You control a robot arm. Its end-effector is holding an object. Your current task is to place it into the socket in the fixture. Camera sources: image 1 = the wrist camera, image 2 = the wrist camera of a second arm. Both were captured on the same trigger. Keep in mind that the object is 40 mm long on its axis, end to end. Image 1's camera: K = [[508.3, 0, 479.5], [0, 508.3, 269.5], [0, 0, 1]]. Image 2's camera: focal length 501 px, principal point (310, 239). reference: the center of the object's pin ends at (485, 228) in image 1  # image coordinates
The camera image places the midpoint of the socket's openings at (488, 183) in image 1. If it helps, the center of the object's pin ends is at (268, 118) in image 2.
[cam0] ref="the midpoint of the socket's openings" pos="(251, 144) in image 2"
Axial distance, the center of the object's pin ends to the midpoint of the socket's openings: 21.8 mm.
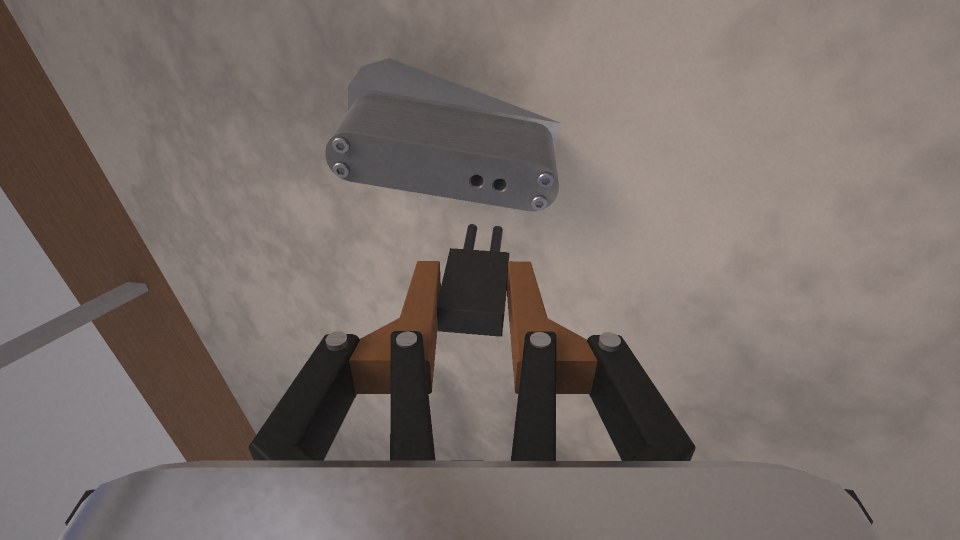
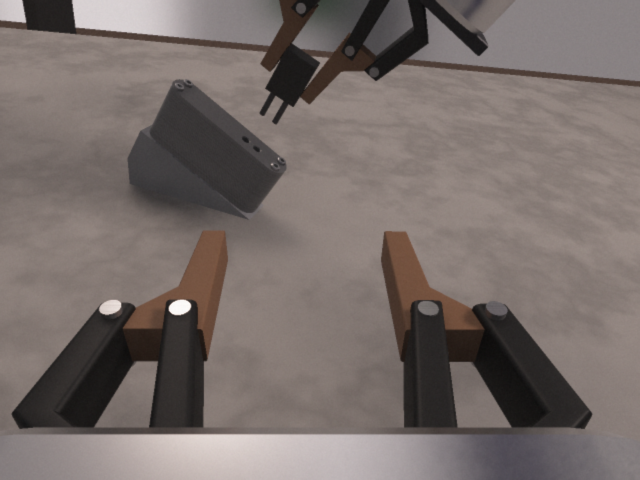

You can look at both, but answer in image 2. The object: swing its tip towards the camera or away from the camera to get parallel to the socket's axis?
Towards

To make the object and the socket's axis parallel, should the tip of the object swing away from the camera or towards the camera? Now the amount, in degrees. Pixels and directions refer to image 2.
Towards, 3 deg

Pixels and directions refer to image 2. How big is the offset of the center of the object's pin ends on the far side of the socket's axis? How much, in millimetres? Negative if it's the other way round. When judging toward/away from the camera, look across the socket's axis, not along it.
-4.0

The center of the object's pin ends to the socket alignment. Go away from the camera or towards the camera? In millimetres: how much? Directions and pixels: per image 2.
Away, 4.0 mm

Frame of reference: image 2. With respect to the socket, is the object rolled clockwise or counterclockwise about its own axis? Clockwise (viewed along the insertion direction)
Counterclockwise
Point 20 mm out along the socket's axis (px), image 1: (485, 215)
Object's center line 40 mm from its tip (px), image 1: (469, 322)
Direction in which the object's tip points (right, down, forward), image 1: [0.11, -0.66, 0.74]
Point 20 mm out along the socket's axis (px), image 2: (269, 118)
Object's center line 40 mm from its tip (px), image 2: (303, 55)
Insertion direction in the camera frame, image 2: [-0.54, 0.60, 0.59]
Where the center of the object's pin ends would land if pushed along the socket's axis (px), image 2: (249, 147)
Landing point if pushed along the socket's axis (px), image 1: (487, 193)

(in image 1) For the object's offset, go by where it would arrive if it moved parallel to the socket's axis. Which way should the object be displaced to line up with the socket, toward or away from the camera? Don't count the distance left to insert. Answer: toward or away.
toward

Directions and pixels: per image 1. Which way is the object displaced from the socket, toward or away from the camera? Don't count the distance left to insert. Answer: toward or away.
away
